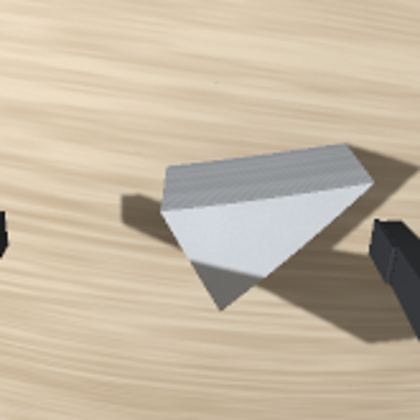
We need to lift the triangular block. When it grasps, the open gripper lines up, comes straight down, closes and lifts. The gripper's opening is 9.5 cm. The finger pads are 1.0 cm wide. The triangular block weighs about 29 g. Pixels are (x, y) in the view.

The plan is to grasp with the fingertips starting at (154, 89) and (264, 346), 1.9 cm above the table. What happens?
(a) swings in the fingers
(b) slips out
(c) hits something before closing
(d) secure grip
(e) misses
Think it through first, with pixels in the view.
Way in: clear.
The fingers overlap it by 1.3 cm from their tips.
Width at the pads: 3.5 cm
Once gripped, the pads press on it about 20° from head-on.
Weight: about 29 g
Center of mass: (247, 213), 1.1 cm horizontally from the middle of where it's gripped
The pads can hold that.
Answer: d
